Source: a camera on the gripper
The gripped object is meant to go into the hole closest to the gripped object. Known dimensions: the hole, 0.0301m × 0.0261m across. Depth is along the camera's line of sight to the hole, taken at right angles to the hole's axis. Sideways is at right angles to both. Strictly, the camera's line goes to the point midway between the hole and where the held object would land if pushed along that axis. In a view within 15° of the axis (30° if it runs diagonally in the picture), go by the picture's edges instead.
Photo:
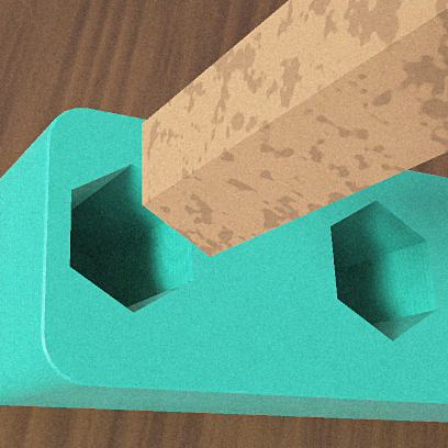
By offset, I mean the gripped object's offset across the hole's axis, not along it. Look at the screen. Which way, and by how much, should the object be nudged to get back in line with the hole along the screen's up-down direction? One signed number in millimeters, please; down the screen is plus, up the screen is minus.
+2 mm
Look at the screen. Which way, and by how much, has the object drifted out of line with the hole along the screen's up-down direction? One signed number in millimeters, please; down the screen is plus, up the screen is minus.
-2 mm
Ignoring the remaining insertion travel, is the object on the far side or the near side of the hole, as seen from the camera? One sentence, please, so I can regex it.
It is on the near side.
